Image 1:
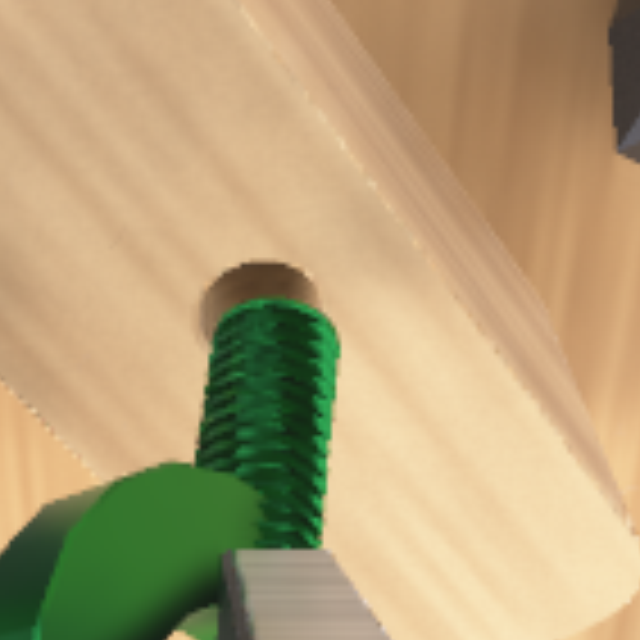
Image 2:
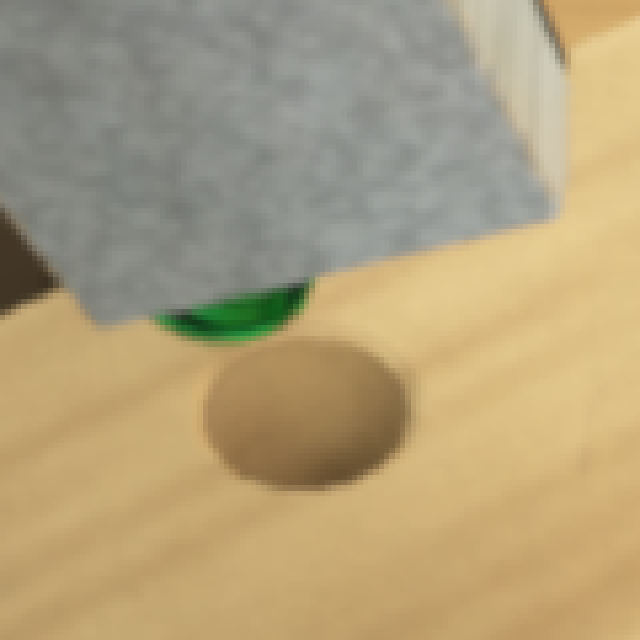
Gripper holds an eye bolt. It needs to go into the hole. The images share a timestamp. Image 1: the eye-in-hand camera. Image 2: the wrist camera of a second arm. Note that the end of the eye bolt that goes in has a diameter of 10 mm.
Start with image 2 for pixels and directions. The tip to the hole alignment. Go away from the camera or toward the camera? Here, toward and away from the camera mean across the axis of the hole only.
Toward

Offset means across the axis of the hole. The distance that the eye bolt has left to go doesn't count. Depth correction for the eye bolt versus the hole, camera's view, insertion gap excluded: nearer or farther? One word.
nearer

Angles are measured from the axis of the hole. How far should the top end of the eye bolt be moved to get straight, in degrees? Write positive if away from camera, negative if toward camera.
+12°

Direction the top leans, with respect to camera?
Toward the camera.

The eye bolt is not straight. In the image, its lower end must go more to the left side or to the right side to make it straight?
right

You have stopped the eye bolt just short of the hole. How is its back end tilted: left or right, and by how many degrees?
Right, 15°
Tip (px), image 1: (276, 337)
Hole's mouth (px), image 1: (261, 318)
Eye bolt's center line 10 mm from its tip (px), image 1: (264, 440)
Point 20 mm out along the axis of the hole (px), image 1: (282, 464)
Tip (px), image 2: (209, 260)
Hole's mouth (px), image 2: (305, 403)
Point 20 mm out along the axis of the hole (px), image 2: (288, 90)
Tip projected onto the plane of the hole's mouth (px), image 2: (221, 397)
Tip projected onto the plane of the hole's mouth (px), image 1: (267, 274)
